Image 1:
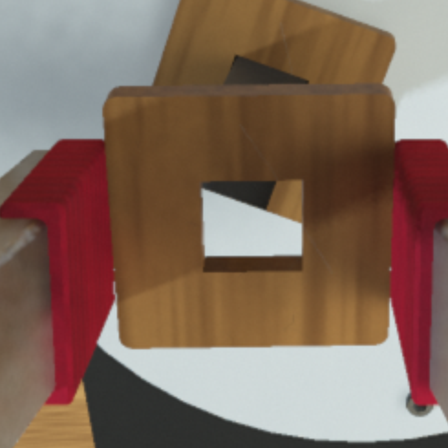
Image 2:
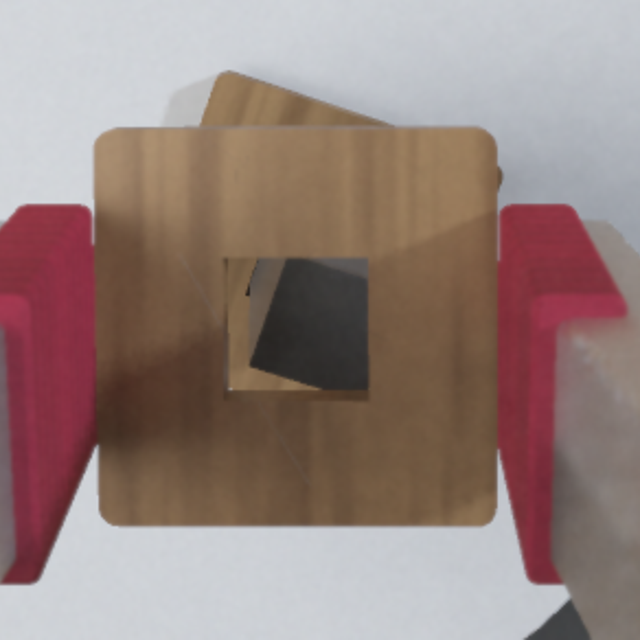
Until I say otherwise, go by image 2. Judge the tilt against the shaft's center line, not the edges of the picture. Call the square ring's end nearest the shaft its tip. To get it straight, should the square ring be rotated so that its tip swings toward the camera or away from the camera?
Toward the camera
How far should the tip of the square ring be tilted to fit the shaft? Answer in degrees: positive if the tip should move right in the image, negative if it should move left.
-5°
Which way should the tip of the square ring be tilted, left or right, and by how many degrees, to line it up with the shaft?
Left, 5 degrees
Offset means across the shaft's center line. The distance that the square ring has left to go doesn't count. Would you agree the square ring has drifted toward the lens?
Yes
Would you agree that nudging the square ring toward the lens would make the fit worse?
Yes
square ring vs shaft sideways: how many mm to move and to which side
2.4 mm, right
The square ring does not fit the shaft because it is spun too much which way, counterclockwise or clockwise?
counterclockwise
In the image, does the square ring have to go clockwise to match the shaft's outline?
Yes.
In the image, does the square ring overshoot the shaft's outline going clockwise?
No.
